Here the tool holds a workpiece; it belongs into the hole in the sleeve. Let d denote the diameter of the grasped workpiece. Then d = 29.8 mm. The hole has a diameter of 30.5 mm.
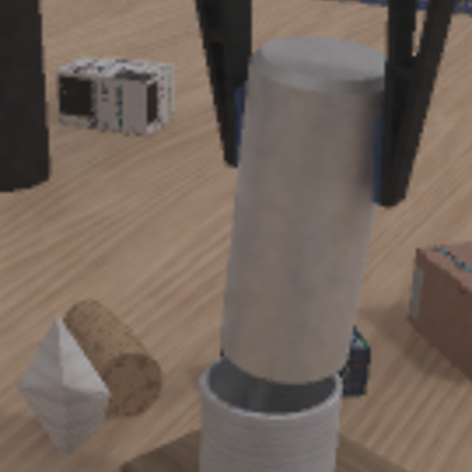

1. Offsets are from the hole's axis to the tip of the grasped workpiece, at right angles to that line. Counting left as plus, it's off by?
-2.3 mm

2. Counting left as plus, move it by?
2.3 mm

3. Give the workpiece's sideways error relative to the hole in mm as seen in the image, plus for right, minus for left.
+2.3 mm

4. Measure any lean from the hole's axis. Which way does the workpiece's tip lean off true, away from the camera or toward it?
Away

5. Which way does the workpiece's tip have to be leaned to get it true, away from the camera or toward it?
Toward

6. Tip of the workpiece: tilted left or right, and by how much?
Left by 4°

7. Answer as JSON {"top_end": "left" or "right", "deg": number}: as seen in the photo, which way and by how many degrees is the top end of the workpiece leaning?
{"top_end": "right", "deg": 4}

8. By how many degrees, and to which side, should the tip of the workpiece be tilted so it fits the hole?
4° to the right
